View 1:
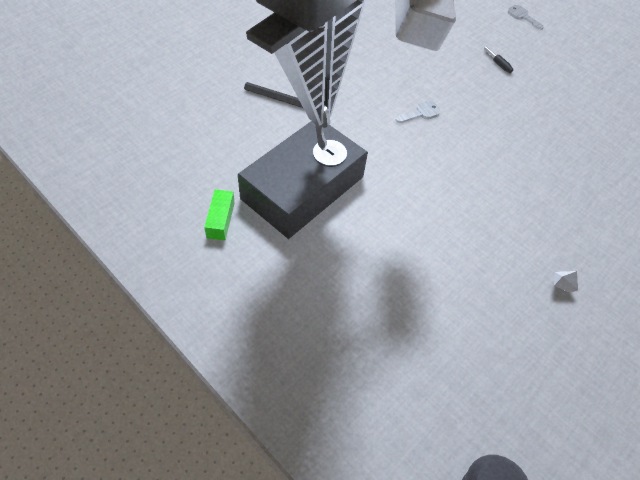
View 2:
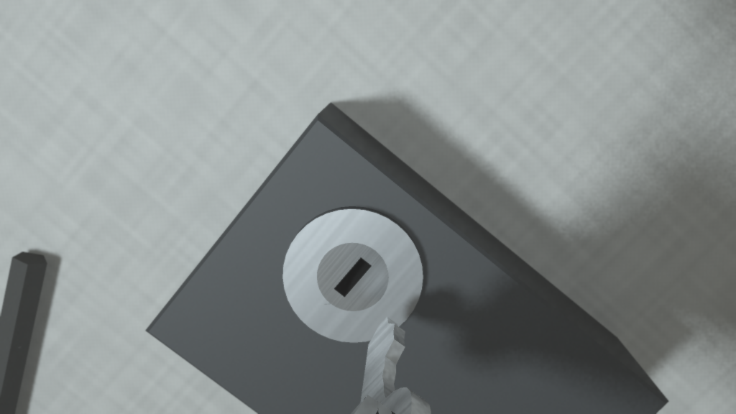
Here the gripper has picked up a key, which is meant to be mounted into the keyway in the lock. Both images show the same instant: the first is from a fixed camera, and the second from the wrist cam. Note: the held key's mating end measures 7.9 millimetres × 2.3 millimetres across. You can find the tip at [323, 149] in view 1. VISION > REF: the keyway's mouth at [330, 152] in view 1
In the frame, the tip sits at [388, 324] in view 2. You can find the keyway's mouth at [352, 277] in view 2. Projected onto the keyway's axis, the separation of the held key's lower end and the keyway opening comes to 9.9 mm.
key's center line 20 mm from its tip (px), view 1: [320, 130]
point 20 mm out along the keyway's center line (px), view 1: [331, 134]
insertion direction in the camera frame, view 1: [-0.06, 0.55, 0.83]
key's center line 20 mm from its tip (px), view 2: [381, 394]
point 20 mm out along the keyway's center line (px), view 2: [347, 316]
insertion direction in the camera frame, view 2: [0.02, -0.22, 0.97]
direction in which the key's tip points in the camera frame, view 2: [0.08, -0.38, 0.92]
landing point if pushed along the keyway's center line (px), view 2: [387, 304]
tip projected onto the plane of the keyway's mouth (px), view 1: [322, 157]

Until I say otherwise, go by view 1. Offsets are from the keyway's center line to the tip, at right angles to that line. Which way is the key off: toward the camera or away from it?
Toward the camera, 6.9 mm.

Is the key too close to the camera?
Yes.

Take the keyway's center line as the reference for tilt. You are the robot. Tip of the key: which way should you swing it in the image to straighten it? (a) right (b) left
b

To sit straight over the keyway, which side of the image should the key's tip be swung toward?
Left

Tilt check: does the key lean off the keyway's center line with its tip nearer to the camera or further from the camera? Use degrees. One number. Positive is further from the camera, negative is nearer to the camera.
-3

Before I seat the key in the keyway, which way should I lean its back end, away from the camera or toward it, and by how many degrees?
Toward the camera, by 3 degrees.
